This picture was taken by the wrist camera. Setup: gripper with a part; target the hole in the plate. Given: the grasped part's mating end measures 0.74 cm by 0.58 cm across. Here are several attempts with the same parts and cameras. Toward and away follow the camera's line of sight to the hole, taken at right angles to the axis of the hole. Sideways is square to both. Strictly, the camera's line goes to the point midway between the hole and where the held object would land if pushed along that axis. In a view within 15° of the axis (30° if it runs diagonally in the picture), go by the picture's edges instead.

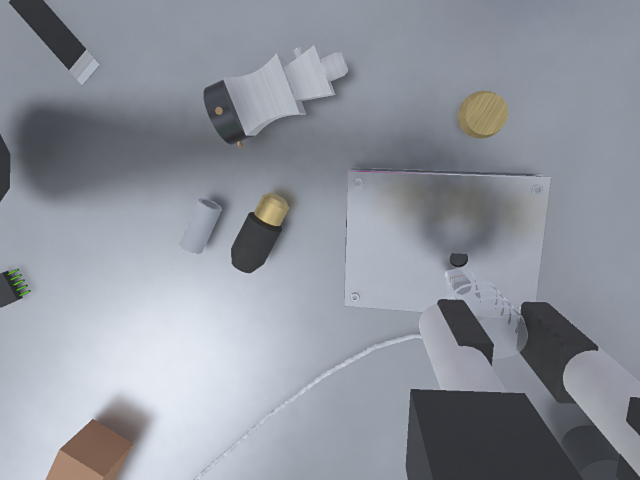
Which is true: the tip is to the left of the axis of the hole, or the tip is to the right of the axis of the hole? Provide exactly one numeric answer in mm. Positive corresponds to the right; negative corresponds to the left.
-4

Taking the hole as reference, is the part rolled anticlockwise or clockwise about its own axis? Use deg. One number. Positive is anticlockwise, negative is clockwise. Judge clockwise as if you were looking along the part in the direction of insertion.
13.6

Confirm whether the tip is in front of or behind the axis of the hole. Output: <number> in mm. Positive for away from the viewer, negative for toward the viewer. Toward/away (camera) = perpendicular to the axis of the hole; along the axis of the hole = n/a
3
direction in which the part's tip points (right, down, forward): [0.04, -0.23, 0.97]

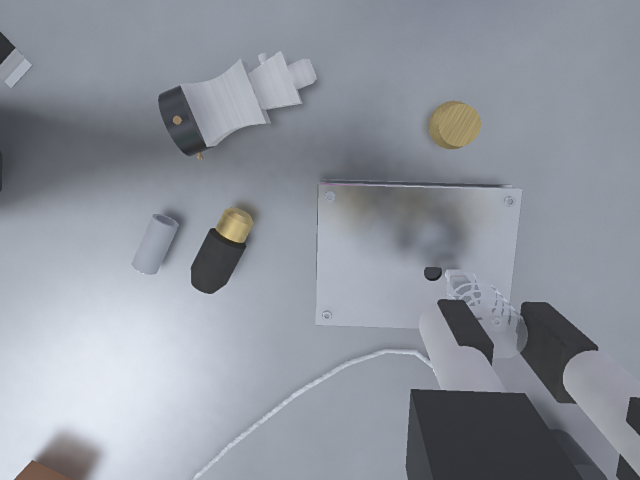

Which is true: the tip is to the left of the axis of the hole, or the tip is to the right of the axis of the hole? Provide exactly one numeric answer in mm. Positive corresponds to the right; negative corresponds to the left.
9

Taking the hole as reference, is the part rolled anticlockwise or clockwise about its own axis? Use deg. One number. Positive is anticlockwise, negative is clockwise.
0.8

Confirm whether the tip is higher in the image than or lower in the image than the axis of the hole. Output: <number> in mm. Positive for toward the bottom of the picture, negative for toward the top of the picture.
0
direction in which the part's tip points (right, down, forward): [0.04, -0.23, 0.97]

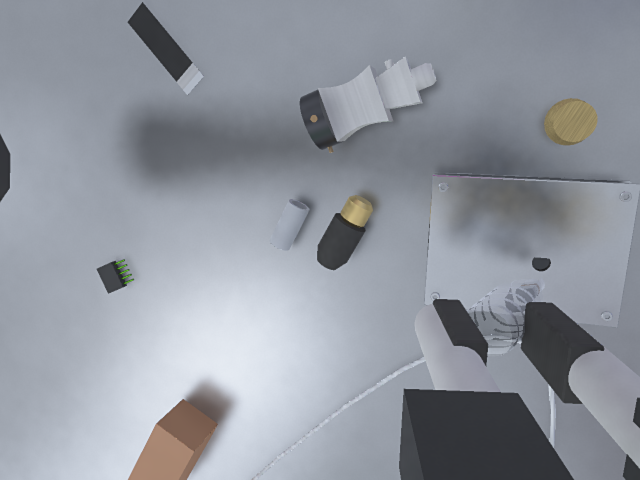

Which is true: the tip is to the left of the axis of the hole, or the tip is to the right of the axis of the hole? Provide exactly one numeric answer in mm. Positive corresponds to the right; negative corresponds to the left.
-6

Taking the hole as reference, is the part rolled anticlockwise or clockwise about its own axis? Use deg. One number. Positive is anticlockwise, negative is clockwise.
17.5

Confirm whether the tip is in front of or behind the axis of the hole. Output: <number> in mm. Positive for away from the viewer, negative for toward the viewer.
0
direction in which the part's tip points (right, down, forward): [0.59, -0.16, 0.79]

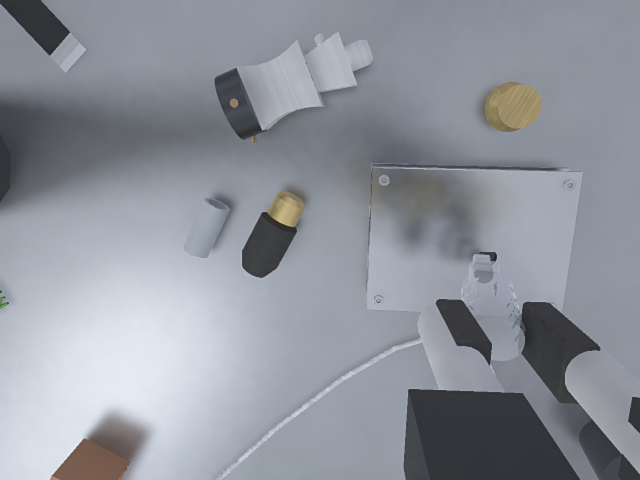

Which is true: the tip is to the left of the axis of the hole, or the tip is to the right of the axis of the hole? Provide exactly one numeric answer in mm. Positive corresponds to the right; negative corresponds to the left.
-3

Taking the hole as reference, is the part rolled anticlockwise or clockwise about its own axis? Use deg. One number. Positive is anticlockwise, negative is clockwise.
0.0

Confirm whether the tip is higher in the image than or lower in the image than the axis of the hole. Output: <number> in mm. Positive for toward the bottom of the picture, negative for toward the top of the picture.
0
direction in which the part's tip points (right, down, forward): [0.23, -0.35, 0.91]

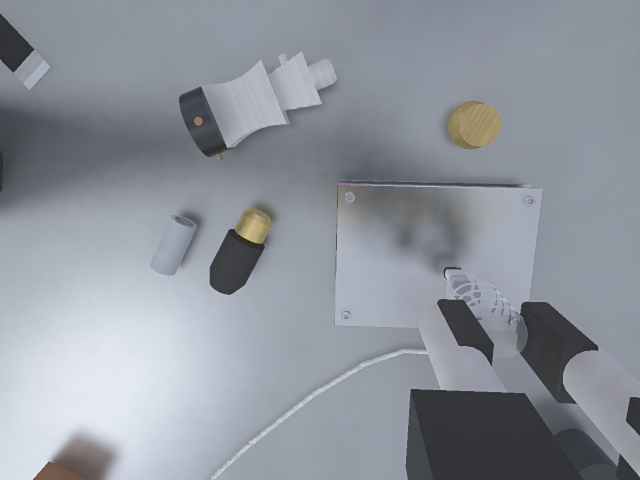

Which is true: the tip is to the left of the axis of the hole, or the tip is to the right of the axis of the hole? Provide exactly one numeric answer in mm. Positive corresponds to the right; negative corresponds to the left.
0

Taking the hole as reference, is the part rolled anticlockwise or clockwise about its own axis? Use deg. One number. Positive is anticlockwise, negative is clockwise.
0.0

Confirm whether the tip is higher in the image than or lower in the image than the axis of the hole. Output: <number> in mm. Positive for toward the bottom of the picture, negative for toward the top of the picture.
0
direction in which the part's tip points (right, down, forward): [0.04, -0.23, 0.97]
